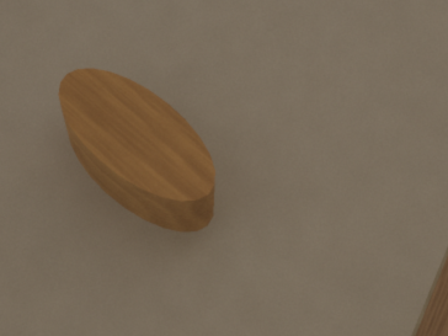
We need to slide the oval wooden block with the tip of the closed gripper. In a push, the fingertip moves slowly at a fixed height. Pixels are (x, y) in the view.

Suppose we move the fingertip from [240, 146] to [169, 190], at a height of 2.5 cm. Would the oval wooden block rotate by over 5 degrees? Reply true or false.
true
